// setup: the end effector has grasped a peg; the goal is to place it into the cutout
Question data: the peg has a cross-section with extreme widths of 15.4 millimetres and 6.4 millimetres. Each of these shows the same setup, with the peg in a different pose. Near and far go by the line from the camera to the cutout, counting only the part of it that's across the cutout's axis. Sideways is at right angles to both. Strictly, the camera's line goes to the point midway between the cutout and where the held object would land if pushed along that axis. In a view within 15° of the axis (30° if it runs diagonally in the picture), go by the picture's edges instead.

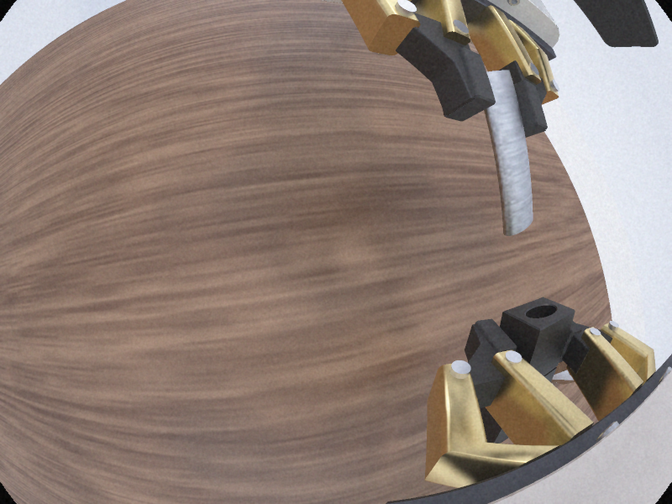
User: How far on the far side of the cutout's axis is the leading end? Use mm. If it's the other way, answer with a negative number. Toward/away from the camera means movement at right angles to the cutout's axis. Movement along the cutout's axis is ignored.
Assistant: 8.0

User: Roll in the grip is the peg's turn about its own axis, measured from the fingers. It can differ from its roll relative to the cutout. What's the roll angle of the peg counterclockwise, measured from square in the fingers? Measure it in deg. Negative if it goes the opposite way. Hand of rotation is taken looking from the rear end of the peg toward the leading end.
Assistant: 2.1

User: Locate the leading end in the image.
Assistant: [518, 225]

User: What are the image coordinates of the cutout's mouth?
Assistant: [542, 310]

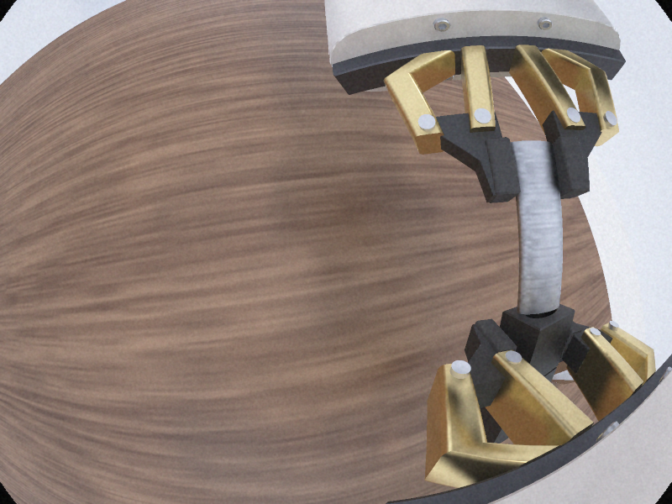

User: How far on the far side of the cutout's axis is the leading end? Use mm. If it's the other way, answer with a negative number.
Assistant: -2.0

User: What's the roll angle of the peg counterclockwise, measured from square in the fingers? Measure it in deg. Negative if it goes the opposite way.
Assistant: 9.3

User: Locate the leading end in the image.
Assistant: [538, 308]

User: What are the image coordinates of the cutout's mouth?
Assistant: [542, 310]

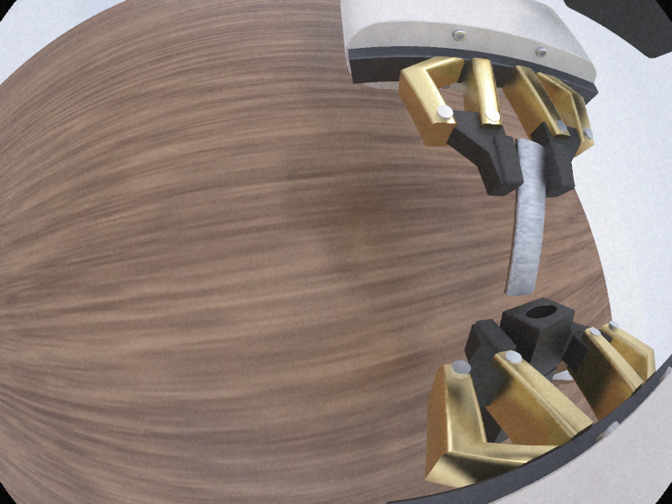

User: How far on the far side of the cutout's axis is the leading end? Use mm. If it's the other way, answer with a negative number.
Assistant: 5.4

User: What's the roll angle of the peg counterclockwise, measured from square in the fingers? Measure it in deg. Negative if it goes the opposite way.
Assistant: 20.1

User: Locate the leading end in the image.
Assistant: [519, 291]

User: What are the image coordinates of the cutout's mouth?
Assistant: [542, 310]

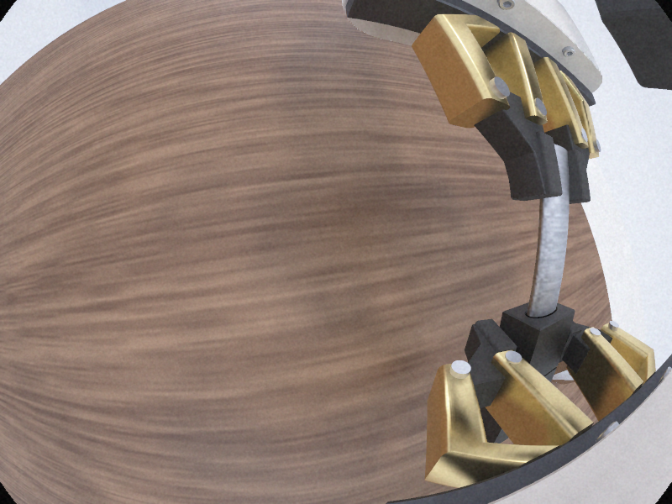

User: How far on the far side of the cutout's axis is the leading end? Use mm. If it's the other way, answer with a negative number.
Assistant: 0.0

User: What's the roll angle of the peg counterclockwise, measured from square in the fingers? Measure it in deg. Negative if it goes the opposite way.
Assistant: 0.0

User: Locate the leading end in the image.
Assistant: [542, 310]

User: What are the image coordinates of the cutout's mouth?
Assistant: [542, 310]

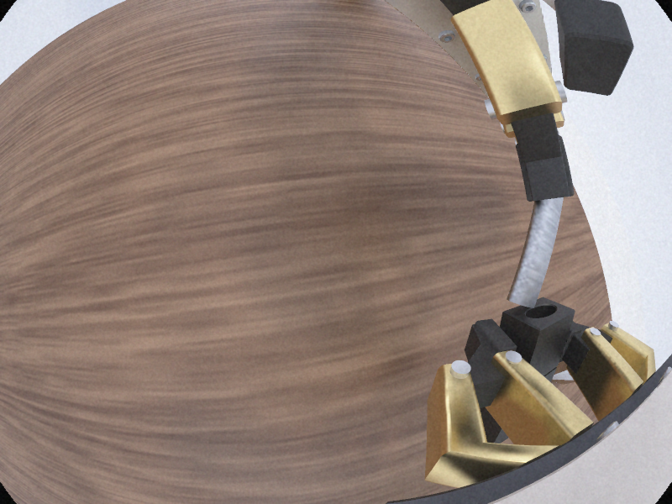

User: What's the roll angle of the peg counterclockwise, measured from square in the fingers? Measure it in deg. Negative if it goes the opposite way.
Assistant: -27.0

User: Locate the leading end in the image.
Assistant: [521, 303]

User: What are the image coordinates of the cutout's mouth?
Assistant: [542, 310]

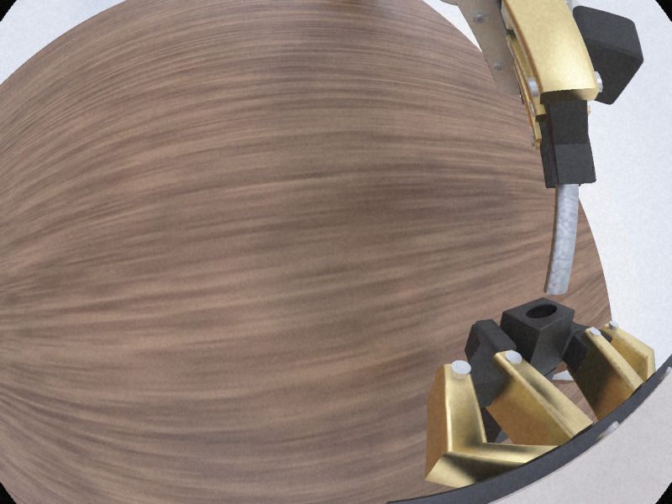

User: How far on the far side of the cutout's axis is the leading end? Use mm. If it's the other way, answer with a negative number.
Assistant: 4.8

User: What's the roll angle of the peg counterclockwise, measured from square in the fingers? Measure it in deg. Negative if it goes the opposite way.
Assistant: -28.9

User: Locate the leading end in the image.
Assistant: [555, 290]

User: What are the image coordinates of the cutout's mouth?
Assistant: [542, 310]

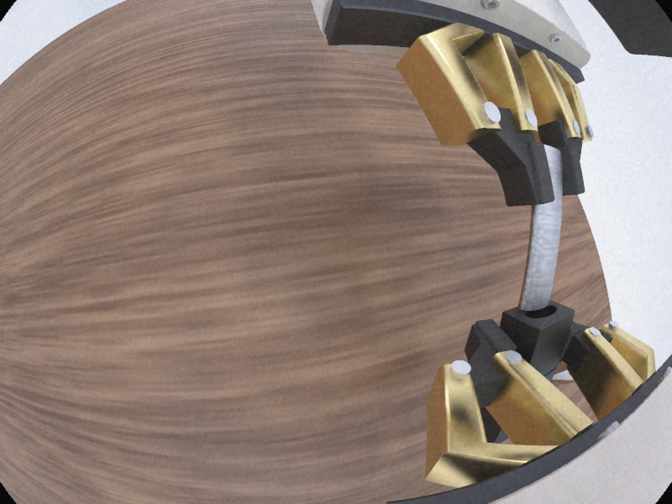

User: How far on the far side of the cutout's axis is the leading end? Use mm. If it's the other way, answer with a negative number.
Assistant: 1.8

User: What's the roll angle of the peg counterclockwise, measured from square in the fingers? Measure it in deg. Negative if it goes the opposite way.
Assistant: -2.1

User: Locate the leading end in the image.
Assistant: [533, 305]

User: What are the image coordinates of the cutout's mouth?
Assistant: [542, 310]
